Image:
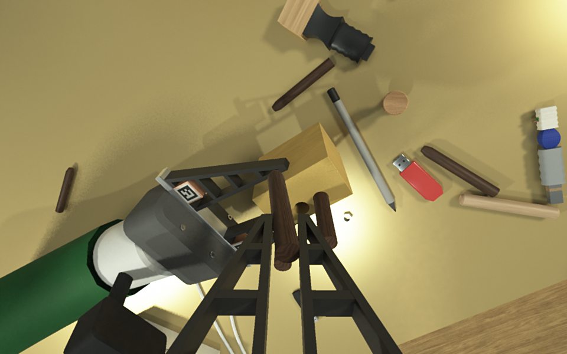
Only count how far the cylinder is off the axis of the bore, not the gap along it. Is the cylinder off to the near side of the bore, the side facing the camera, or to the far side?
near

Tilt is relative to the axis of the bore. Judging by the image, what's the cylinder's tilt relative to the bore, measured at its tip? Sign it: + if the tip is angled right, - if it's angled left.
-6.0°

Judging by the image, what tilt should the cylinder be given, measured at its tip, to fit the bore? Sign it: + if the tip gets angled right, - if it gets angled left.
6.0°

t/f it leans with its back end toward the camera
true

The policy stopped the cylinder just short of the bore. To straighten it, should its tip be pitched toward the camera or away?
Its tip should be pitched toward the camera.

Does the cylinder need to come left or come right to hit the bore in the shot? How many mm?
Right, 16.4 mm

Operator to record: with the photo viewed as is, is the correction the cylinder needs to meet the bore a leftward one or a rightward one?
Rightward

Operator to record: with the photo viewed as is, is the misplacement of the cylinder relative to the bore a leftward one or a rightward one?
Leftward
